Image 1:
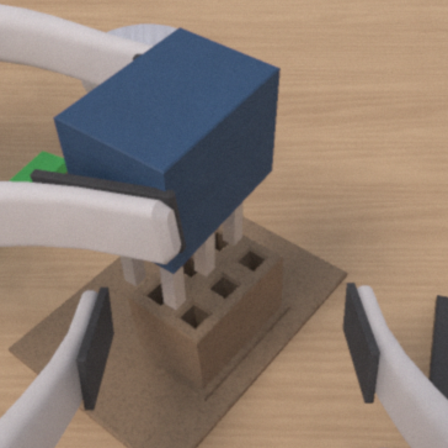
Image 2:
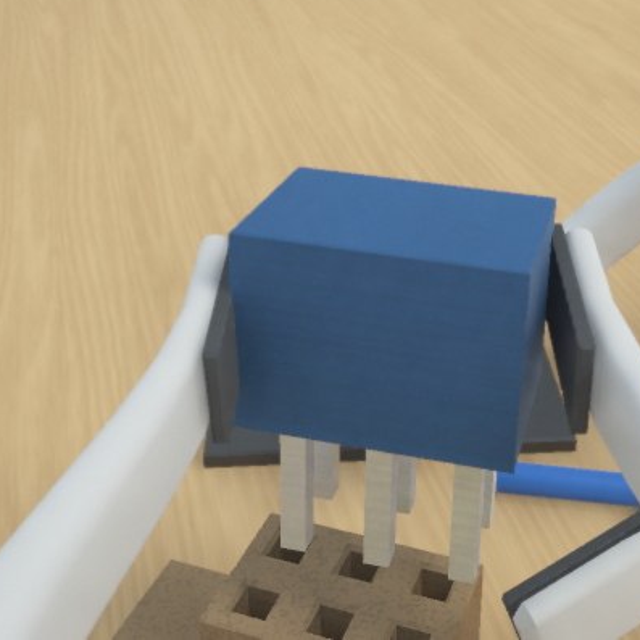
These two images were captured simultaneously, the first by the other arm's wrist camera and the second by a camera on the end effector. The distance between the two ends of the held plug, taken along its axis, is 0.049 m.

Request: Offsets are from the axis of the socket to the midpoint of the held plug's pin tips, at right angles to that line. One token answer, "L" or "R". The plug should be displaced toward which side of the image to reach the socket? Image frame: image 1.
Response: R
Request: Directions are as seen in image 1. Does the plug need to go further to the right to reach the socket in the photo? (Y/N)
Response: Y
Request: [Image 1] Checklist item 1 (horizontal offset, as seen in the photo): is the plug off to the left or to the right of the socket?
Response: Left
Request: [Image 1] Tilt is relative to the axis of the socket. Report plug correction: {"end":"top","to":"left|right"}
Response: {"end":"top","to":"left"}
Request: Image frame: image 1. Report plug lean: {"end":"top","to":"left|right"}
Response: {"end":"top","to":"right"}
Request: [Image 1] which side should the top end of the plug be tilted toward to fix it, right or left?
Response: left
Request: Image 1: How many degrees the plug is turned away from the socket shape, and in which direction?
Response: 5° counterclockwise
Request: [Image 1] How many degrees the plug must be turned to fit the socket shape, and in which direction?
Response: 5° clockwise
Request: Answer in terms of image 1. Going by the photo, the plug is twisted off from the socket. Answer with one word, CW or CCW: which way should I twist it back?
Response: CW
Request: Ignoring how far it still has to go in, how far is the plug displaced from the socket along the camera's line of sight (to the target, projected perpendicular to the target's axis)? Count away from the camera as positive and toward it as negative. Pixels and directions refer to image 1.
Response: -4.9 mm
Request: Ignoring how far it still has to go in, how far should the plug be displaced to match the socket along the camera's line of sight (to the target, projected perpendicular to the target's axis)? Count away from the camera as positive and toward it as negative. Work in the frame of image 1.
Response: +4.9 mm
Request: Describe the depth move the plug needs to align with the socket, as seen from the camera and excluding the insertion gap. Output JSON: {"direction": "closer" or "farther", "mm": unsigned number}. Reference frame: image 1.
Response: {"direction": "farther", "mm": 4.9}
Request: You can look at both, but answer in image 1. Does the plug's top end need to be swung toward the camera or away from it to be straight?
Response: The top end needs to be swung away from the camera.
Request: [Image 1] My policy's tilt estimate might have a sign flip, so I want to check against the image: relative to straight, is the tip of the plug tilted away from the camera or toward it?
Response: The tip is tilted away from the camera.
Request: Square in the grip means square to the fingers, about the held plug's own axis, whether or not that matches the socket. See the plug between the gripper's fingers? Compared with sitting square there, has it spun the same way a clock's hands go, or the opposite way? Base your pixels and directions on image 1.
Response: It has spun the same way as a clock's hands, by 15°.
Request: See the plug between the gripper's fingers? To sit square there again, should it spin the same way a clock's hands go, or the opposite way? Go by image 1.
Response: It should spin the opposite way to a clock's hands, by 15°.
